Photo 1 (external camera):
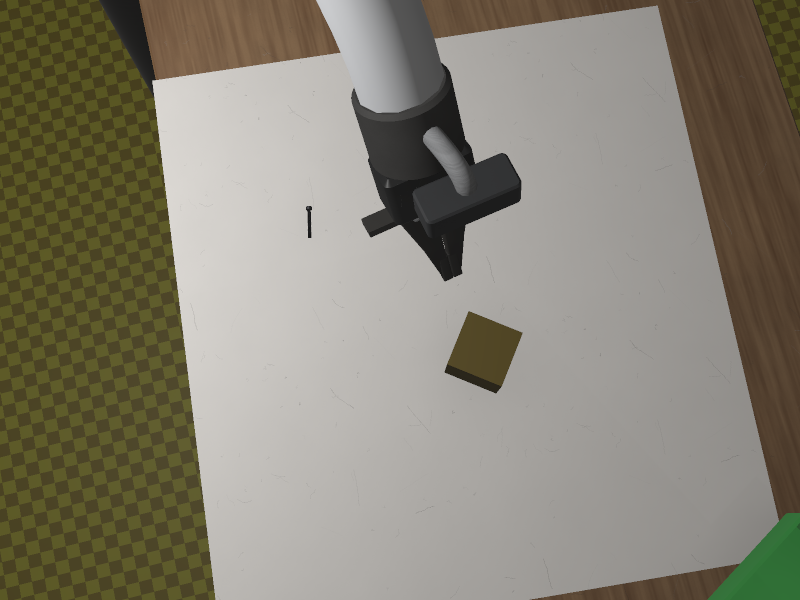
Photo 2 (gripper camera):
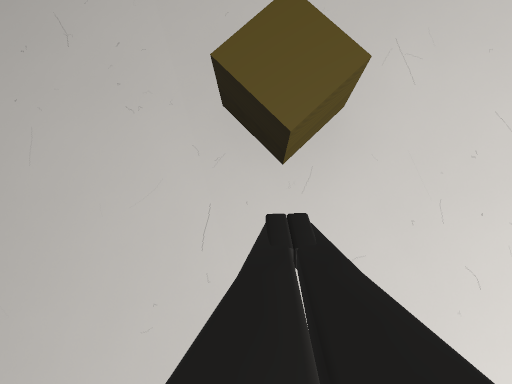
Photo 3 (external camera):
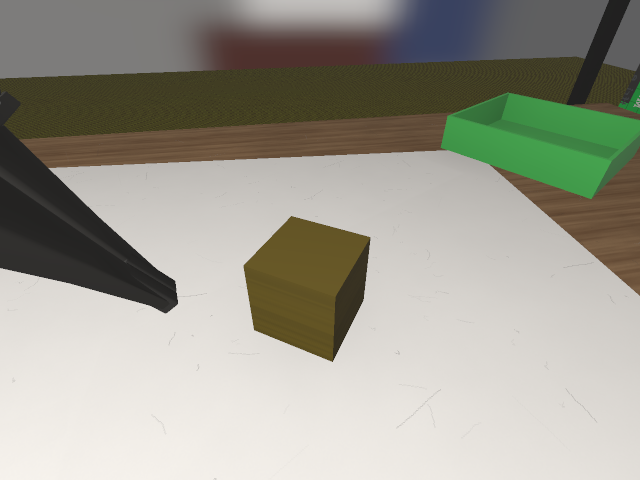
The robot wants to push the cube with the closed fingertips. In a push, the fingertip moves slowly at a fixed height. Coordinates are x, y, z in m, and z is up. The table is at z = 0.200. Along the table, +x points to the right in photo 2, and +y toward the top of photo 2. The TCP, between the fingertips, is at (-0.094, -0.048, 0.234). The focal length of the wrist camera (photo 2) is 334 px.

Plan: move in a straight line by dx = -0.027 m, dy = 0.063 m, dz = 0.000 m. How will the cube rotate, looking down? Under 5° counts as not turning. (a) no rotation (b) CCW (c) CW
c
